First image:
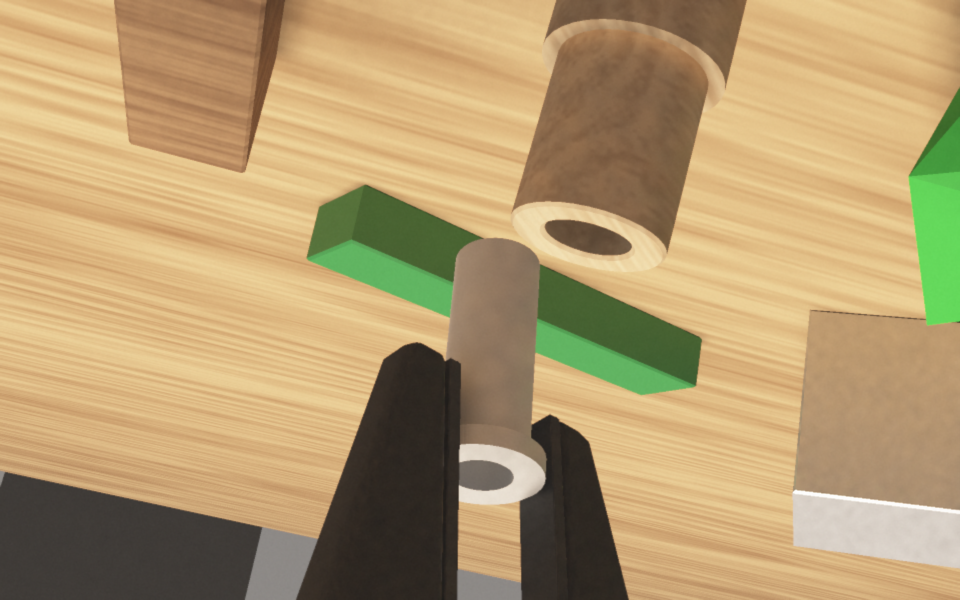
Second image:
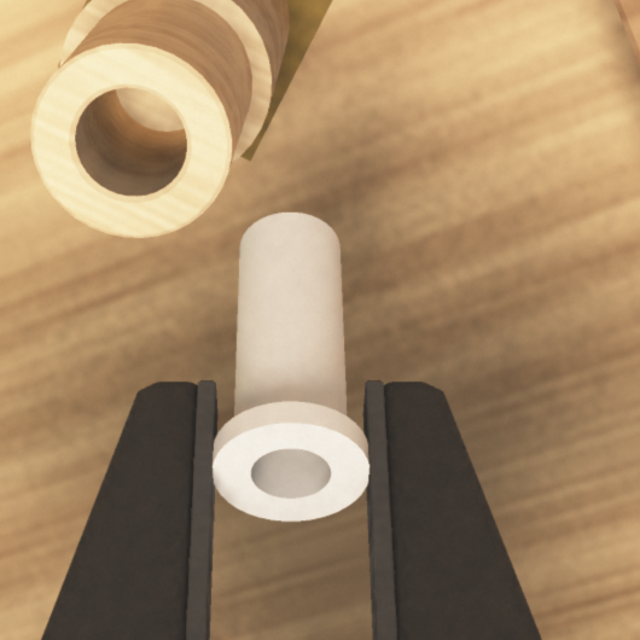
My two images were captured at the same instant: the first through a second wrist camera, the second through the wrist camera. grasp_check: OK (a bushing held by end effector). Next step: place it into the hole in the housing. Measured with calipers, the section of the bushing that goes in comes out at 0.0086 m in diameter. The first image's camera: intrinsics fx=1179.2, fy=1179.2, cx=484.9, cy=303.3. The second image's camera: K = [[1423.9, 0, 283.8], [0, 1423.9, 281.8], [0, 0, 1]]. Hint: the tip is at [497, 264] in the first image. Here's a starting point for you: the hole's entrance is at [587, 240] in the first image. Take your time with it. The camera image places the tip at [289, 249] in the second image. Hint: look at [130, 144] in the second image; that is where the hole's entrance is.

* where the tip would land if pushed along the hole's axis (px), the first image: [523, 174]
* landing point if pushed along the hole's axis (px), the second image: [296, 209]
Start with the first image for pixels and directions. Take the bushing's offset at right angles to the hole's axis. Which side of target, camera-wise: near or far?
Near.
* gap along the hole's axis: 10.3 mm
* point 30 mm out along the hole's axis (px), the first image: [519, 491]
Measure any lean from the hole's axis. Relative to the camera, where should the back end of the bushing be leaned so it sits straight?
Away from the camera
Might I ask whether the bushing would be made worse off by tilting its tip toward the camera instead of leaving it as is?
No
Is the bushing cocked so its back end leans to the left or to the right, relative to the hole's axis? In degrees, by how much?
10° right
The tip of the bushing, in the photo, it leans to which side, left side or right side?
left
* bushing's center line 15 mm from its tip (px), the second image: [290, 380]
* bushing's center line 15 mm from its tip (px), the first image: [487, 389]
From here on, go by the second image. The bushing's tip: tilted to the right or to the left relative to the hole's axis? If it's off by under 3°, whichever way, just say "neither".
left
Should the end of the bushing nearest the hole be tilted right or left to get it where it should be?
right
